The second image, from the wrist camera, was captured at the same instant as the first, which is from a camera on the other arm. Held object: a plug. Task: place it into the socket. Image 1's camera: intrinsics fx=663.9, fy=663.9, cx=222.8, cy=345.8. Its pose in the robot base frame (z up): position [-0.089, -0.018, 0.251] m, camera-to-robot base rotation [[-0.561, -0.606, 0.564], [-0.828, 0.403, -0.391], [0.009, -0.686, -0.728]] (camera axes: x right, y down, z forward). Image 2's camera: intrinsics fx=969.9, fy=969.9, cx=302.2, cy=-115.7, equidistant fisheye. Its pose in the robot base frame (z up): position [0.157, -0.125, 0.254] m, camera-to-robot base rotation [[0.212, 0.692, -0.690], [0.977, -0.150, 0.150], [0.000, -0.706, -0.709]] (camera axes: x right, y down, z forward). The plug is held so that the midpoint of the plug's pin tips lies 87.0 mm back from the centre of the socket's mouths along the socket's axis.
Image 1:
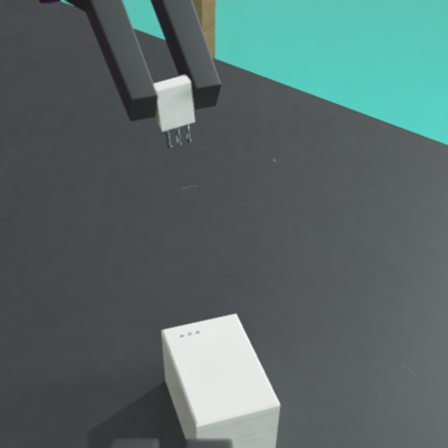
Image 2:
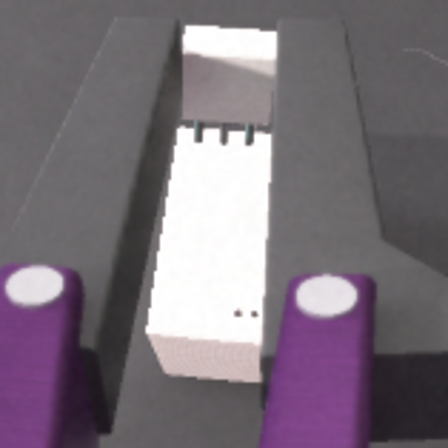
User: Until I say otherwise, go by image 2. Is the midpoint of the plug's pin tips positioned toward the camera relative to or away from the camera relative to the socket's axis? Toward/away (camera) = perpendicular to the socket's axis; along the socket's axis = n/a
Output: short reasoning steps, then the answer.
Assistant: Image 2: tip at [223, 141], socket at [255, 314]
Image 1: tip at [179, 144], socket at [189, 333]
Let g be the gap along the axis, d the offset away from image 2's camera, and s the offset to the right in image 2
s ≈ -1.4 mm
In image 2 it looks 24.7 mm out along the axis: 0.34 g + 0.94 d + 0.01 s = 24.7
In image 1 it looks 64.4 mm out along the axis: 0.7 g - 0.64 d - 0.32 s = 64.4
Solving: g = 86.7 mm, d = -5.1 mm
Final answer: Toward

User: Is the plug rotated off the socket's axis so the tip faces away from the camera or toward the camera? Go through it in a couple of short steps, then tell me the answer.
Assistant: If it were straight, the plug would be seen about 30° from end-on
It's seen about 33° from end-on
Its tail end leans 33 - 30 = 3° away from the camera, so its tip points toward the camera
Final answer: Toward

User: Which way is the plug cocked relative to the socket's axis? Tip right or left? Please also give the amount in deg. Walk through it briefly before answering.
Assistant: Tip at [223, 141]
20 mm back along its center line: [230, 54]
If it were straight, that would be at [213, 61]
The difference has a component of 18.0 px right
At about 8.05 px/mm, that's 18.0 / 8.05 = 2.2 mm
Its tail end leans asin(2.2 / 20) = 6° that way, so its tip points left
Final answer: 6° left

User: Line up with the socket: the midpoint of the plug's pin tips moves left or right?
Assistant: Right

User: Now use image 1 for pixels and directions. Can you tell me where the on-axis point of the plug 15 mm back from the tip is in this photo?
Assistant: [173, 104]

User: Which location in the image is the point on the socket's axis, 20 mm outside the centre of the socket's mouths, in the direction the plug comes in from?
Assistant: [188, 299]

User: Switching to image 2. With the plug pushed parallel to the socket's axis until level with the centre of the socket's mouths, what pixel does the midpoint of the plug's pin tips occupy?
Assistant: [251, 335]

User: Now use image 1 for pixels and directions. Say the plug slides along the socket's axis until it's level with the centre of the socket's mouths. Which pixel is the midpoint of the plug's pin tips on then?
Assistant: [186, 325]
